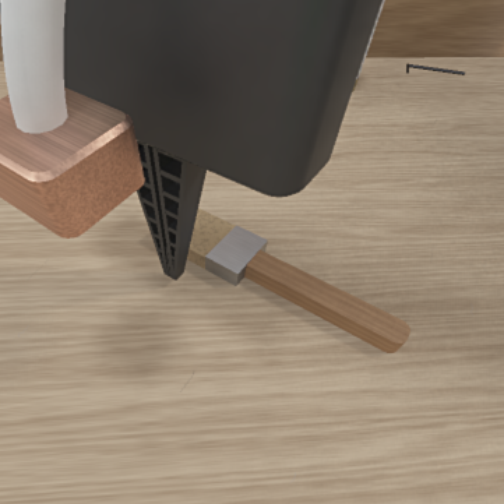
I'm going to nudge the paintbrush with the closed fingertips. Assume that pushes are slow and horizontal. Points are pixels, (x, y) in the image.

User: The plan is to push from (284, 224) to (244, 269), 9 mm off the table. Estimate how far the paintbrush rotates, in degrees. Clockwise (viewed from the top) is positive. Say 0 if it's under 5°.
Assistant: -15
